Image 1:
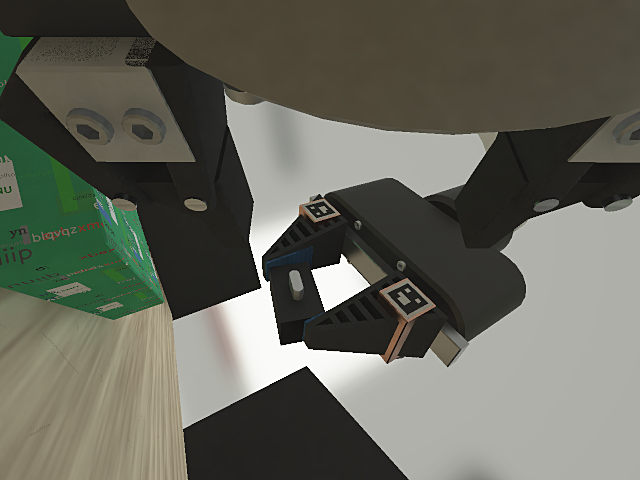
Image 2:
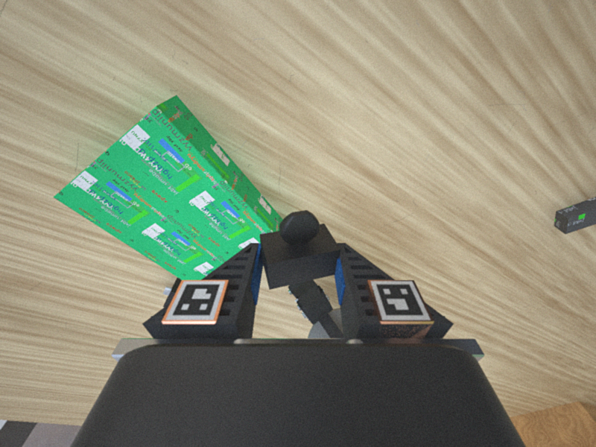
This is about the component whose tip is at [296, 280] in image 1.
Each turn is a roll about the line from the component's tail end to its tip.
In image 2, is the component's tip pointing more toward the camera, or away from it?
Away

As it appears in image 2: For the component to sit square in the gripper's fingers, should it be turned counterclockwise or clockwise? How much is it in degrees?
17.0 deg clockwise
